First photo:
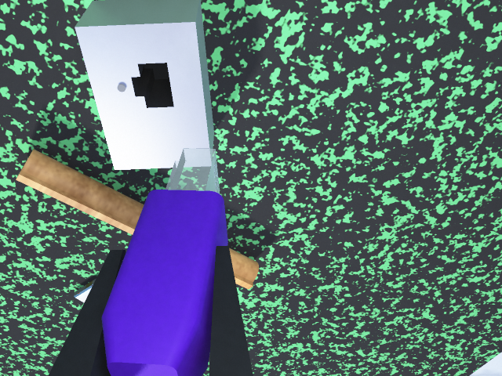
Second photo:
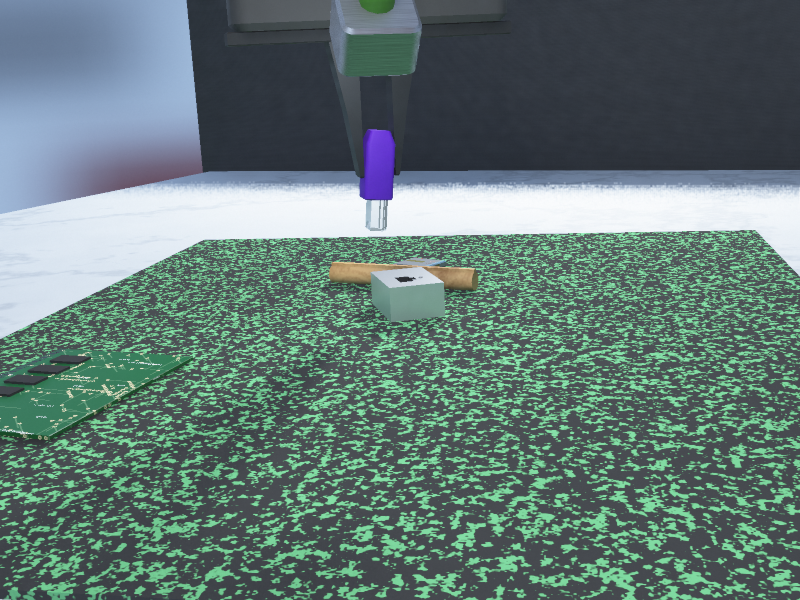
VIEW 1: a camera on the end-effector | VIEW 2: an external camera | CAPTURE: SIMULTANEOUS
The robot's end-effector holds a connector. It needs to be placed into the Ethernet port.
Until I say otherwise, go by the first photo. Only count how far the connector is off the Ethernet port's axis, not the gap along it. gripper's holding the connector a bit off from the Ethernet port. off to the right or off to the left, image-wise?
to the right
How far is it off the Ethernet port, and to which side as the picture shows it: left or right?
13.4 mm to the right
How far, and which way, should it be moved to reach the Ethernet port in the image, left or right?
13.4 mm left
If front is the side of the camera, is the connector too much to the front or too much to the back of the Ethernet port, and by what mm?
Too much to the back, 3.5 mm.
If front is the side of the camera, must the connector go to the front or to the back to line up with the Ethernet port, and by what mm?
To the front, 3.5 mm.
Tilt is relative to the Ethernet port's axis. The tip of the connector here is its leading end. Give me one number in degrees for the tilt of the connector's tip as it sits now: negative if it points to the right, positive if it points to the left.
-6°
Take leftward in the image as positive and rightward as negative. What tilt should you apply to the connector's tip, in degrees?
6°
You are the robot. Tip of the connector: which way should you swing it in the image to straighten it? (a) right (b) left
b
